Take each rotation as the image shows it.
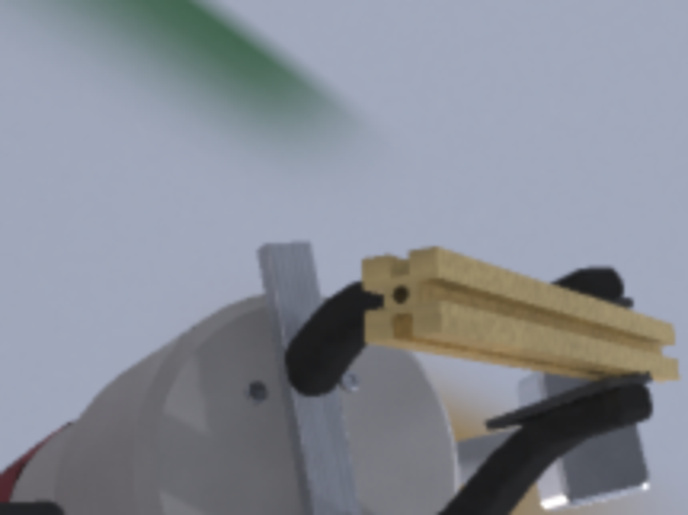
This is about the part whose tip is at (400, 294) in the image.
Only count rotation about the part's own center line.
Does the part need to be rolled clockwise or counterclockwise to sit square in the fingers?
counterclockwise
